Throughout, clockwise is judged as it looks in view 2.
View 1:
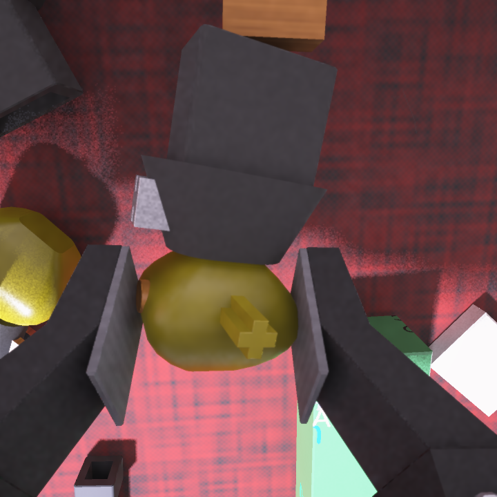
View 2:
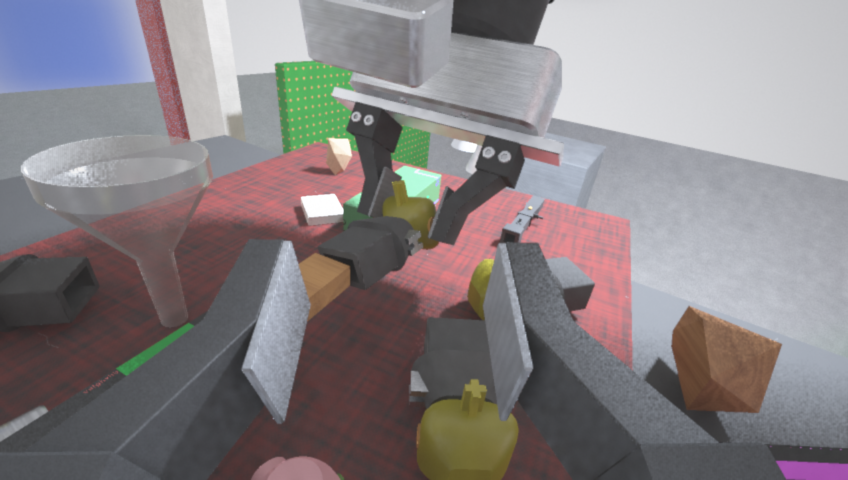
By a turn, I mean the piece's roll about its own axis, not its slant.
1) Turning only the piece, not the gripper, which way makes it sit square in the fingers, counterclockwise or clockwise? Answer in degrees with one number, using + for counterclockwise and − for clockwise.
-18
